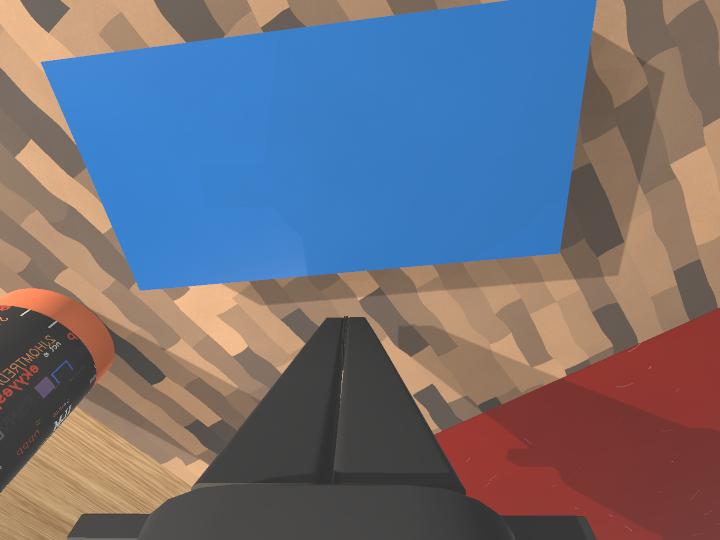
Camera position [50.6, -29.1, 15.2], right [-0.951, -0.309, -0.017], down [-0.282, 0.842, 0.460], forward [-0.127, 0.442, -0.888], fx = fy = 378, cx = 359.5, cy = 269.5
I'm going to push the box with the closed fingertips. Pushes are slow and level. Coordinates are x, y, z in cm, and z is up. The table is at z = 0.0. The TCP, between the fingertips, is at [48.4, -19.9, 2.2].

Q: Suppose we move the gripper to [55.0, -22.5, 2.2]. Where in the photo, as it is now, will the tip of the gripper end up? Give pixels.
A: [196, 225]

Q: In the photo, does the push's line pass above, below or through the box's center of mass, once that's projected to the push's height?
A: Below it

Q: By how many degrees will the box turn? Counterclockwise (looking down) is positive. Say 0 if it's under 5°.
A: -18

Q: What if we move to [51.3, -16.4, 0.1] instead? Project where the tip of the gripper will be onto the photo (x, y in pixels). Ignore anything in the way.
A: [274, 342]
